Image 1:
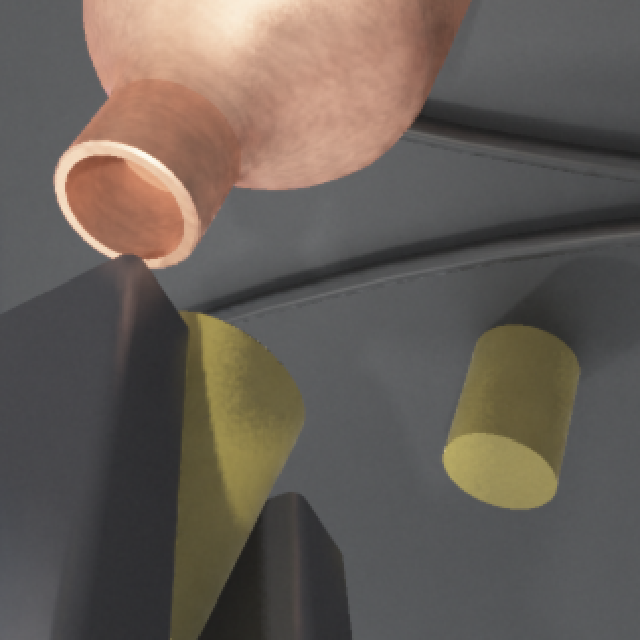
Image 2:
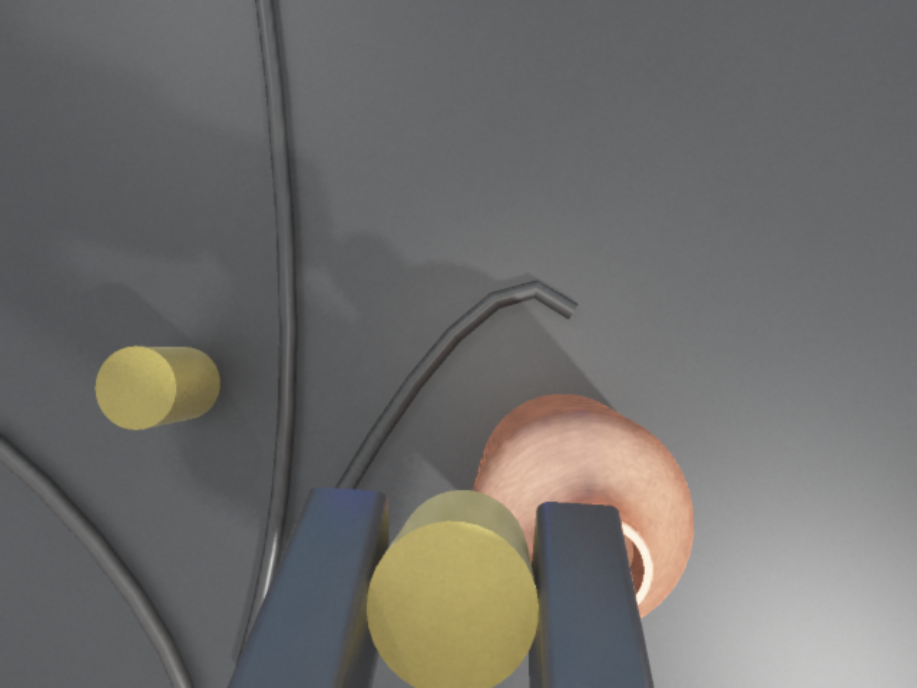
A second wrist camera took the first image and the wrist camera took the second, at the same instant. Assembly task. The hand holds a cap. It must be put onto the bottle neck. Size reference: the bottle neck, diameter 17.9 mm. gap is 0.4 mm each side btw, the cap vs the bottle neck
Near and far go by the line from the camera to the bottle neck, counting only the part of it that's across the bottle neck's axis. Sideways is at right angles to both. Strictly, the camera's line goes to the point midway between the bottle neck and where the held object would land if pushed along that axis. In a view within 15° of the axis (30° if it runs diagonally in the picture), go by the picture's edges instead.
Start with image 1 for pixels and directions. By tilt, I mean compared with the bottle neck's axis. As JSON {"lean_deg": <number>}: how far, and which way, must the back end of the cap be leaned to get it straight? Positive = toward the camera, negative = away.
{"lean_deg": 2}

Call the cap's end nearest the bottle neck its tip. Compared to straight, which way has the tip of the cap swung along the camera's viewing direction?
Toward the camera
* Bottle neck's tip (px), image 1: (123, 208)
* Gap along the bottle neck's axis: 2.4 mm
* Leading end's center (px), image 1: (215, 380)
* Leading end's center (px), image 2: (462, 555)

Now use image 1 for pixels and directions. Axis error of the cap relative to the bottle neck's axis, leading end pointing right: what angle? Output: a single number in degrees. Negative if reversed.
2
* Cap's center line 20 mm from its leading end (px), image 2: (456, 585)
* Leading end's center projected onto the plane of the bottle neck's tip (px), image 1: (223, 366)
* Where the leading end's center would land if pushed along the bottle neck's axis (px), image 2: (463, 552)

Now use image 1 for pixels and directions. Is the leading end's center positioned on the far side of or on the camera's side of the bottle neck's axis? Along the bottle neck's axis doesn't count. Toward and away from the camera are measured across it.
Far side

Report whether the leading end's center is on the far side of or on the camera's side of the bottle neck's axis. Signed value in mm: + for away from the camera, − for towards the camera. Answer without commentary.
14.8

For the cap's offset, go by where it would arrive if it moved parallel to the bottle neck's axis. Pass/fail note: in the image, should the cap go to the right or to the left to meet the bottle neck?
To the left

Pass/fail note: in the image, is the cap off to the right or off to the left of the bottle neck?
Off to the right
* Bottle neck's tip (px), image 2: (601, 569)
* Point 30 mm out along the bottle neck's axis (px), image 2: (628, 633)
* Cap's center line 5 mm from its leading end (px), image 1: (196, 412)
